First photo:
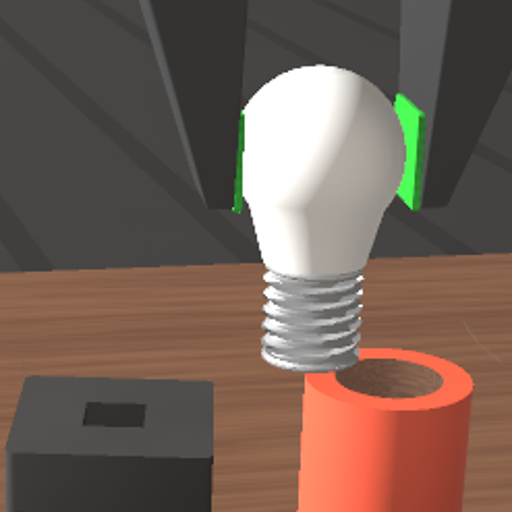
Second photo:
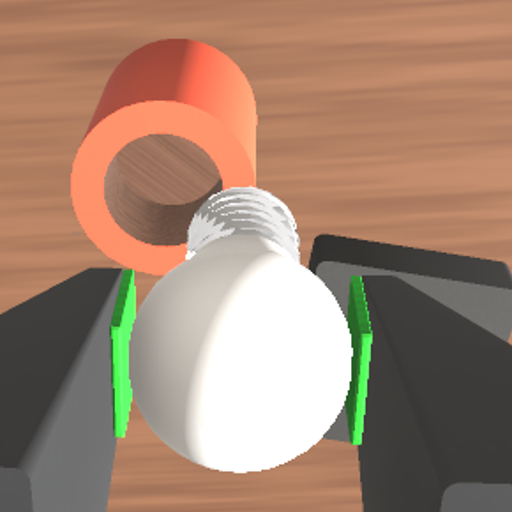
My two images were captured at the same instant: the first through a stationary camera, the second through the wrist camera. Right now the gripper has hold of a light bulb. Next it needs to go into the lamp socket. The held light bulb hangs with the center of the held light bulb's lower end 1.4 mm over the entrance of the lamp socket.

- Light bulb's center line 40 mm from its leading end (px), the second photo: (238, 380)

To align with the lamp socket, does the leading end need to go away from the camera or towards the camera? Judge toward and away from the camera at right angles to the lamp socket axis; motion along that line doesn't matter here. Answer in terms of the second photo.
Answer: Towards

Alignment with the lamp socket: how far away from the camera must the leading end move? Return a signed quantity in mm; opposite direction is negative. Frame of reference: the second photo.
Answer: -5.0
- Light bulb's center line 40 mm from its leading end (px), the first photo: (320, 123)
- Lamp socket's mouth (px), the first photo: (388, 377)
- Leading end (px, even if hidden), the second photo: (243, 235)
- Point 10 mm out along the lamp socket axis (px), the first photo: (392, 321)
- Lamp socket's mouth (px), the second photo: (163, 191)
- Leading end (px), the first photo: (309, 358)

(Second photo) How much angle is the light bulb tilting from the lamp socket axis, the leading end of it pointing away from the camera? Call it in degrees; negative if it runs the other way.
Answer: -2.4
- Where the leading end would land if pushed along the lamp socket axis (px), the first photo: (309, 365)
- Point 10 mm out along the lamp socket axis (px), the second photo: (158, 217)
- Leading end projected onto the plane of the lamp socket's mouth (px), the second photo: (243, 231)
